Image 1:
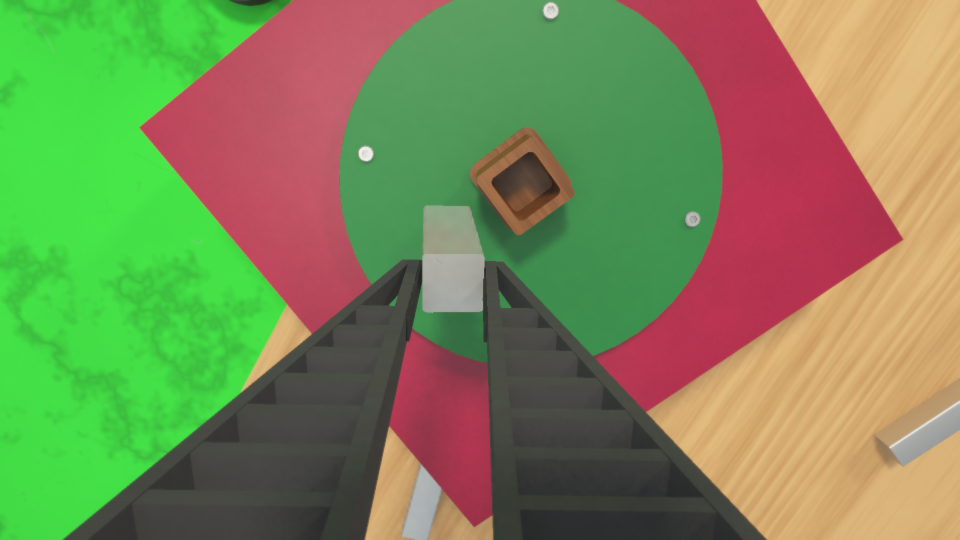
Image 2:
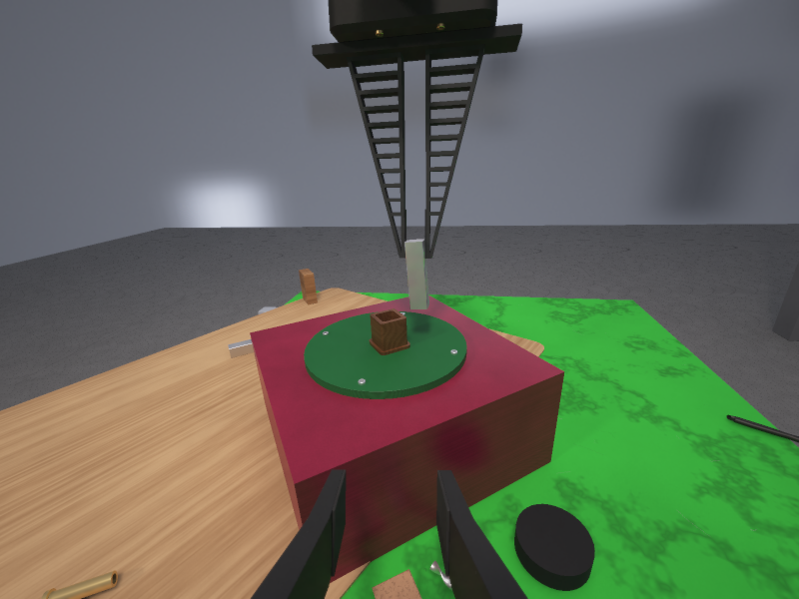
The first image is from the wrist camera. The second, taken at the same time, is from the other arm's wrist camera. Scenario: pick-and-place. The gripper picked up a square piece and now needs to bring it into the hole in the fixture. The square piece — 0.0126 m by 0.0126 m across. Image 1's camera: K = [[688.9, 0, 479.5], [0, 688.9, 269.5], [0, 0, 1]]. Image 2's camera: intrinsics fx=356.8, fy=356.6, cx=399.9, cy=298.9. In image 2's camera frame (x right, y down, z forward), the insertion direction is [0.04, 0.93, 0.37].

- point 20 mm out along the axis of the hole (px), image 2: [386, 289]
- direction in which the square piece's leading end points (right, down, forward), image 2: [0.09, 0.95, 0.28]
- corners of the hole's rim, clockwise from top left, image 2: [374, 314], [392, 310], [401, 317], [383, 322]
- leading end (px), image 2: [419, 306]
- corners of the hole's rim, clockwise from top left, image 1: [488, 181], [531, 149], [562, 191], [519, 223]
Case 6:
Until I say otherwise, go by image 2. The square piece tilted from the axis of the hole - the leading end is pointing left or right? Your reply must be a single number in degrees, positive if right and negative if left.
3
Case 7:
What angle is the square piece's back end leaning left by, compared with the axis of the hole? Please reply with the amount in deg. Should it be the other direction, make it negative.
3
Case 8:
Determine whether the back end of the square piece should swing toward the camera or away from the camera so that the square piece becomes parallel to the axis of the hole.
toward
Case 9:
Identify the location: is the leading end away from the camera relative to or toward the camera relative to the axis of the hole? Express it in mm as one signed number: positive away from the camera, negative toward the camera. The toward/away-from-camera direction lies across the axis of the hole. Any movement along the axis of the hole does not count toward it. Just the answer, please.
7
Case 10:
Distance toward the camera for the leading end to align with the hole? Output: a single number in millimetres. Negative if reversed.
7
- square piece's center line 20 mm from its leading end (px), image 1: [449, 248]
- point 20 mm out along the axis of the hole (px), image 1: [531, 194]
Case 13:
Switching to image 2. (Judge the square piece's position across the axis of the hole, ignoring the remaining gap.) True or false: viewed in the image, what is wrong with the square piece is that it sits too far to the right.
True
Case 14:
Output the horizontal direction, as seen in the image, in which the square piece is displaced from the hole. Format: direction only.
right
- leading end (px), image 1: [446, 228]
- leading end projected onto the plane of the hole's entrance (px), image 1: [447, 226]
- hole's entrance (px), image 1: [525, 186]
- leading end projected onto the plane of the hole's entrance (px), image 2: [420, 310]
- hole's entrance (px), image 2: [387, 316]
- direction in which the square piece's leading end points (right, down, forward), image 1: [-0.07, -0.29, 0.95]
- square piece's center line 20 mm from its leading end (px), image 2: [417, 279]
